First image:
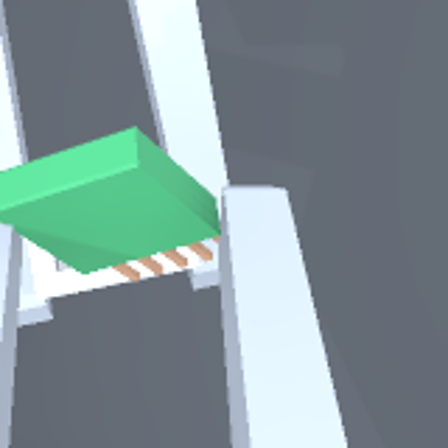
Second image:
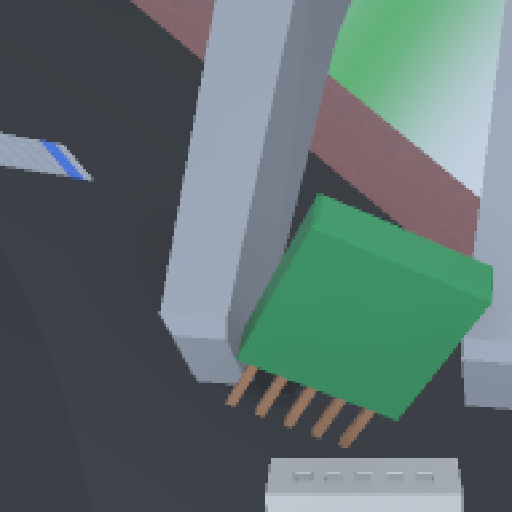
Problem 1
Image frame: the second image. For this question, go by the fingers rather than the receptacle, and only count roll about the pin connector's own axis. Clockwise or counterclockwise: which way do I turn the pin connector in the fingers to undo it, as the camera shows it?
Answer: clockwise
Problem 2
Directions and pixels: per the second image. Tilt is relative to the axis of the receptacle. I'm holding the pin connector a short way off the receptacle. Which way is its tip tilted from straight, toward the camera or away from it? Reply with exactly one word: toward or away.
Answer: away
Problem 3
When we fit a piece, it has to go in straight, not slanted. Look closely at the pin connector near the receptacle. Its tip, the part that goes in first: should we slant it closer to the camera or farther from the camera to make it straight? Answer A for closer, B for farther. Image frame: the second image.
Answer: A
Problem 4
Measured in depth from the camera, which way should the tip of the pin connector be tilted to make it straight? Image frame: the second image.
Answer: Toward the camera
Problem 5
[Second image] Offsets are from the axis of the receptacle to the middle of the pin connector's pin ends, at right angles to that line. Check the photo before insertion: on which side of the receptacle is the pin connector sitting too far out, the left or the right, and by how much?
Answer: The left, 6.2 mm
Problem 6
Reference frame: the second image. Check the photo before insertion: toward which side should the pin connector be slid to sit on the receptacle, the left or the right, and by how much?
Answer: The right, 6.2 mm
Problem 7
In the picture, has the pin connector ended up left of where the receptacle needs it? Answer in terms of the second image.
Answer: Yes
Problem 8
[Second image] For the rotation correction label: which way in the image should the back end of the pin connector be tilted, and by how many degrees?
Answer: Left, 23°
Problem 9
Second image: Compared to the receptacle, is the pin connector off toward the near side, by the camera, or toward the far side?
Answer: Toward the far side, 2.7 mm.
